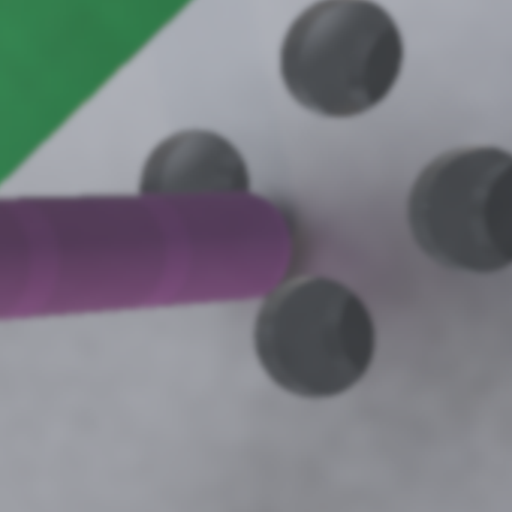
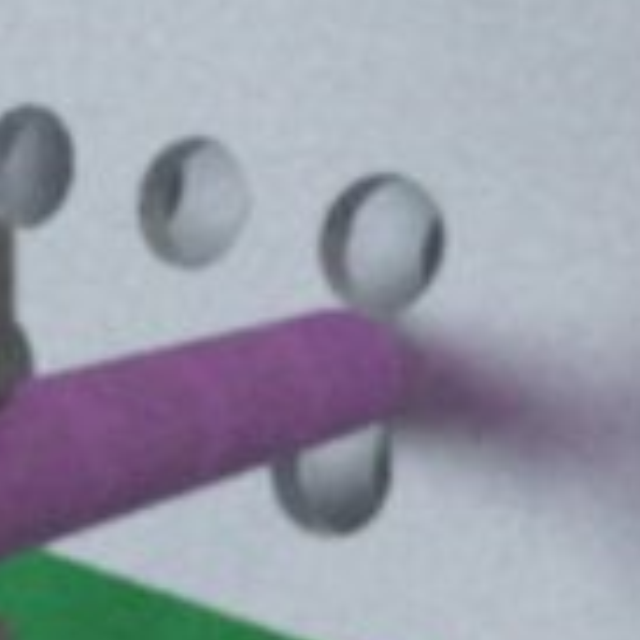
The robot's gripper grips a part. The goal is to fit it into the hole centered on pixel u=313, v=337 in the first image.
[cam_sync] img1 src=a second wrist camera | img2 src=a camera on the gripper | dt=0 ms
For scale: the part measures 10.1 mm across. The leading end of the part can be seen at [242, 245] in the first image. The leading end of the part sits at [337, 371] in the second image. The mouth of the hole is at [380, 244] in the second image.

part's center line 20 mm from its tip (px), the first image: [101, 253]
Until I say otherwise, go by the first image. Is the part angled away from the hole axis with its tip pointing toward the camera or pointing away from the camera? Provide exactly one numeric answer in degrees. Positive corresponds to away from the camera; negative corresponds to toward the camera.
-12
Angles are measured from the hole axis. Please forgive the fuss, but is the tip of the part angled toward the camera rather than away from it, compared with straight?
Yes
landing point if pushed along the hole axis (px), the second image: [345, 372]
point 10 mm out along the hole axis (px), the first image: [268, 341]
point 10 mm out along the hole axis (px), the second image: [312, 234]
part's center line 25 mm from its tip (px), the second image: [201, 412]
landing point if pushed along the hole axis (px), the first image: [247, 245]
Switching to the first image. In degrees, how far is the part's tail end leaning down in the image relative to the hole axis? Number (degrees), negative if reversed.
1
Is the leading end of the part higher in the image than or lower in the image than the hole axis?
higher
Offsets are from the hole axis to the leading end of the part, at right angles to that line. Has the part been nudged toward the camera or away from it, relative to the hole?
Away from it
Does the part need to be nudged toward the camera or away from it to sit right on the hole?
Toward it
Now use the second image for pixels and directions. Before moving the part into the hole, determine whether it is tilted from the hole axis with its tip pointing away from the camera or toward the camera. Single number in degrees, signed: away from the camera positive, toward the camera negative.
10
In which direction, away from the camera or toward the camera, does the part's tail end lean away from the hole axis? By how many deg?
10 degrees toward
